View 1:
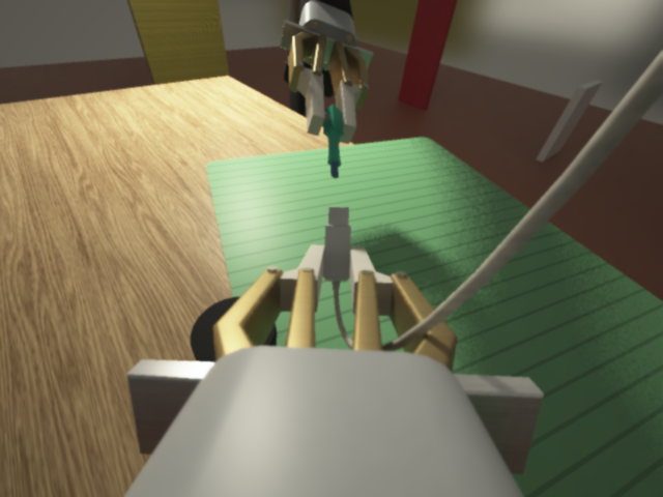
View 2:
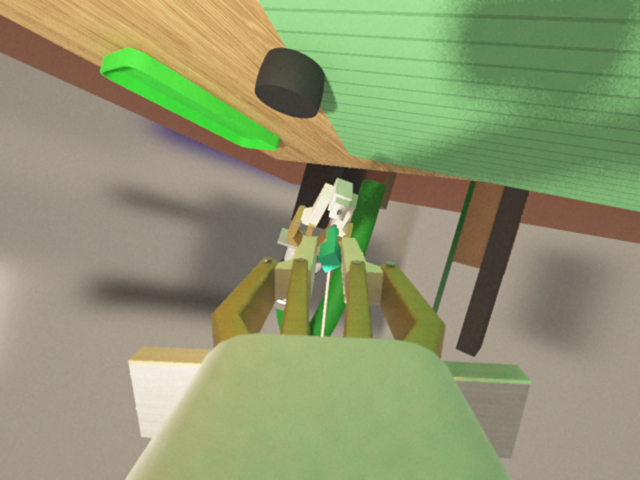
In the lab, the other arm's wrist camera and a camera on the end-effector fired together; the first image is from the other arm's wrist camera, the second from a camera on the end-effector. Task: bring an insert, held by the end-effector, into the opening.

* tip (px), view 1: [334, 176]
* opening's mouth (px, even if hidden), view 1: [338, 210]
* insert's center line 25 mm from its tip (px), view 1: [333, 147]
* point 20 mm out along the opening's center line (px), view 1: [340, 181]
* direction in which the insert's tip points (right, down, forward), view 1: [0.02, 0.91, -0.41]
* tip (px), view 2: [333, 226]
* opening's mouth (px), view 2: [339, 212]
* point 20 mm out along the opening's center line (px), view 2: [338, 225]
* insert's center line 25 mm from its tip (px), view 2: [332, 239]
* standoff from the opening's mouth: 2.4 cm
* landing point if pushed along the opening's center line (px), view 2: [335, 210]
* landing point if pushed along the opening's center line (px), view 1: [333, 210]
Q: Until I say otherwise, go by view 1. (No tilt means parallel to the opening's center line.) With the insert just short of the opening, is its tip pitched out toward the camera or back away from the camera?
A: Out toward the camera
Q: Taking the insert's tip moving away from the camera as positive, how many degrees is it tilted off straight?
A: -13°
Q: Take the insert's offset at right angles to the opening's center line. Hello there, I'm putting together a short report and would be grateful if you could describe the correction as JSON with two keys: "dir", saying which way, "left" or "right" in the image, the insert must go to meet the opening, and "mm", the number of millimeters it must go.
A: {"dir": "right", "mm": 4}
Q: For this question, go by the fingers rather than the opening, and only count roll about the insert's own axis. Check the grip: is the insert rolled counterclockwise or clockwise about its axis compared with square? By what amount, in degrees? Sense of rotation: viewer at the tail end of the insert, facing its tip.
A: Unclear from this view: probably between 10 degrees counterclockwise and 48 degrees counterclockwise. I'd look again from closer, or from another side.
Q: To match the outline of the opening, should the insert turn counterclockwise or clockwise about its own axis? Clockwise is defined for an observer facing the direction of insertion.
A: counterclockwise
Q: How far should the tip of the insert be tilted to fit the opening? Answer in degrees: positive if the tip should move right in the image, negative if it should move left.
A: -3°
